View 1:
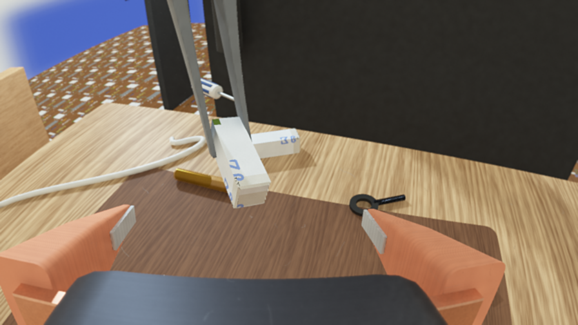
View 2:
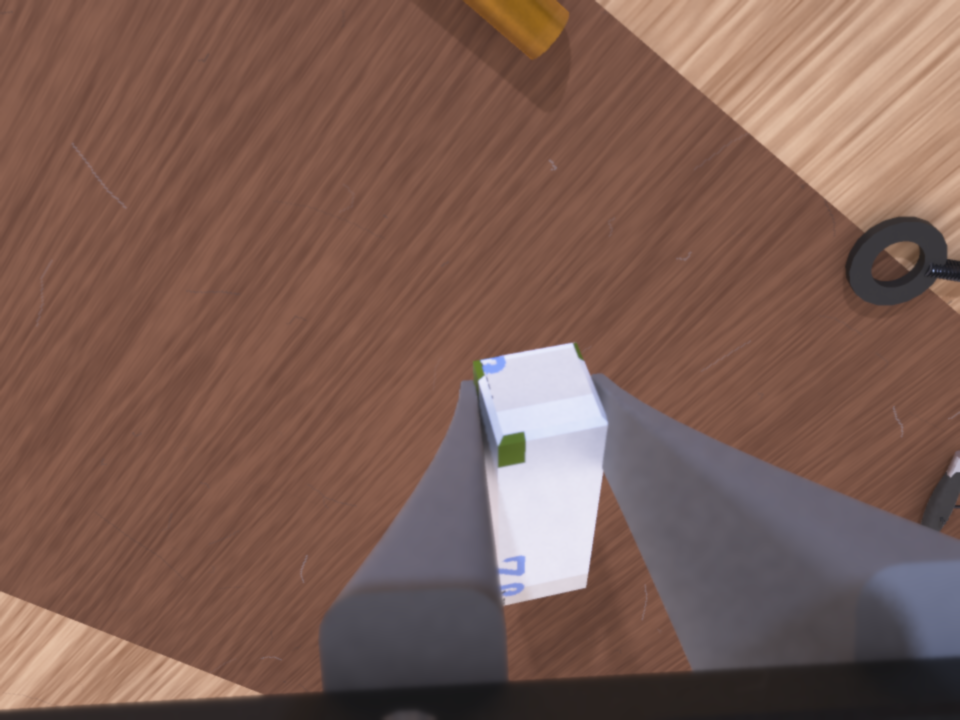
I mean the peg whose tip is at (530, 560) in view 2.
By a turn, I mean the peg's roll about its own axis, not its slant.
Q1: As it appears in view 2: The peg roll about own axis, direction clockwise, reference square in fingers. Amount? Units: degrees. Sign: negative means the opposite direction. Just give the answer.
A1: -10

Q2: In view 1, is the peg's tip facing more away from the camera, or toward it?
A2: Toward

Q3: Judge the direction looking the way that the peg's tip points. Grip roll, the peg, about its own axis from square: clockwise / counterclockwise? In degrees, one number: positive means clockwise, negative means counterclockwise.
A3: -10
